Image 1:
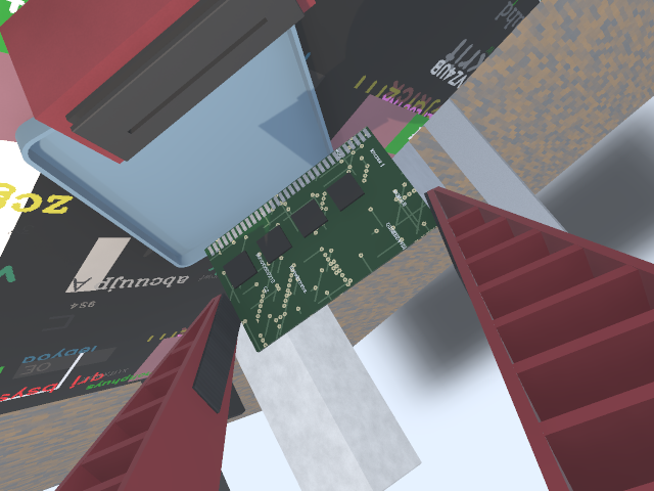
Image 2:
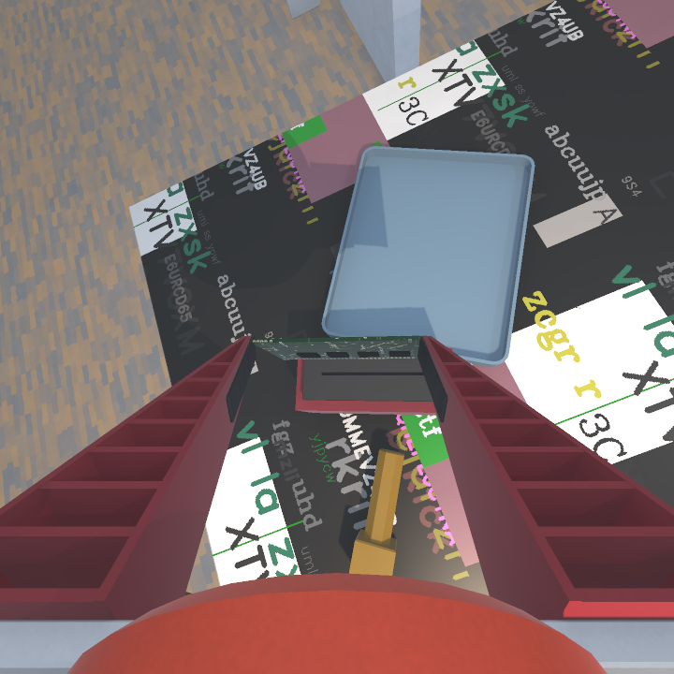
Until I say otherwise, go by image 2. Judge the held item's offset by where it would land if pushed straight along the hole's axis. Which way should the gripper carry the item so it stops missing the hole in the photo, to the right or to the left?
It should carry it to the right.

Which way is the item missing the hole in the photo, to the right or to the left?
It's missing it to the left.

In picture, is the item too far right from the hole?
No
